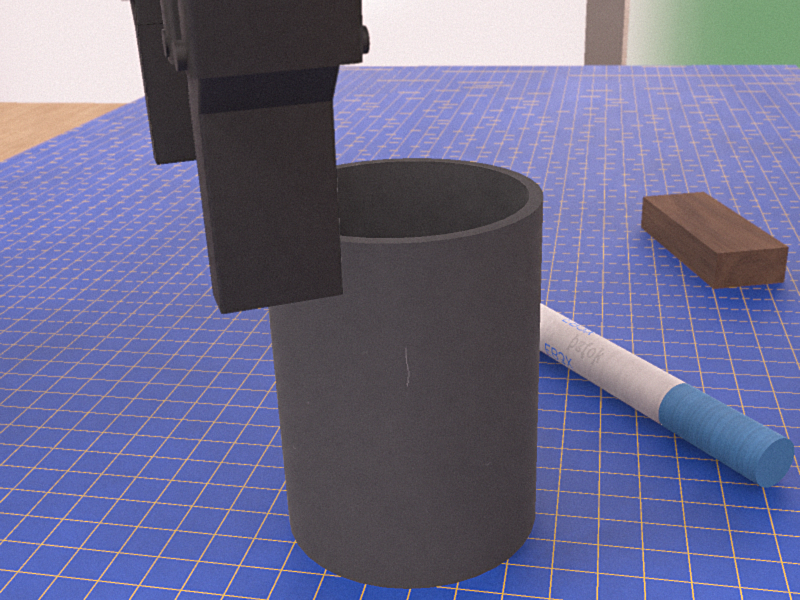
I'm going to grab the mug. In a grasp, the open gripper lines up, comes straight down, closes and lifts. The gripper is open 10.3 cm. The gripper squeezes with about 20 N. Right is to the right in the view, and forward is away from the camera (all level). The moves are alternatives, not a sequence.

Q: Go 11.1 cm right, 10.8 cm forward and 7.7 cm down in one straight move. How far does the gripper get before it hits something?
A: About 4.2 cm

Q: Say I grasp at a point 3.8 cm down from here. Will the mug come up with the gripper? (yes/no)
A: no

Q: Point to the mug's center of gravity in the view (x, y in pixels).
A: (396, 371)

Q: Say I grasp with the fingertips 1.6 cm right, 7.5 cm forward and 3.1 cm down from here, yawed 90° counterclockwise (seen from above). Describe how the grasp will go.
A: It's held firmly, and lifts cleanly.

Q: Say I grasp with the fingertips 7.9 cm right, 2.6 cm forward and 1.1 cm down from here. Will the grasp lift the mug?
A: No

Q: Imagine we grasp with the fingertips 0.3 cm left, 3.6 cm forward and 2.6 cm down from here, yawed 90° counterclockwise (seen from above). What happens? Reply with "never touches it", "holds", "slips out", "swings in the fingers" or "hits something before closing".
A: hits something before closing

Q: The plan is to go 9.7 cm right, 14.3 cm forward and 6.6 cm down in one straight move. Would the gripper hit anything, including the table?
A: Yes

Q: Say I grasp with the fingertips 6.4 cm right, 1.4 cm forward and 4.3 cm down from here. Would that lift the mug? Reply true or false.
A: true

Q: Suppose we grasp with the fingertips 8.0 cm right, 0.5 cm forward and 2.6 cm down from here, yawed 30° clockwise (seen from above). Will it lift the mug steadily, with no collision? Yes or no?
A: No

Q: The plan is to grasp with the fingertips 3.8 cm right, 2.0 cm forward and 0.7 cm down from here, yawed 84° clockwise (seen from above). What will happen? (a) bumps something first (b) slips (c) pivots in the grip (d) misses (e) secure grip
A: e

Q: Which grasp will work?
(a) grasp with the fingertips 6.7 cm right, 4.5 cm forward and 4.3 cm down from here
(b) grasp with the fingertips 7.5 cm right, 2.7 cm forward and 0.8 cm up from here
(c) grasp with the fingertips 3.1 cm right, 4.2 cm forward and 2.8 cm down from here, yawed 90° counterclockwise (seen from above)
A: (c)
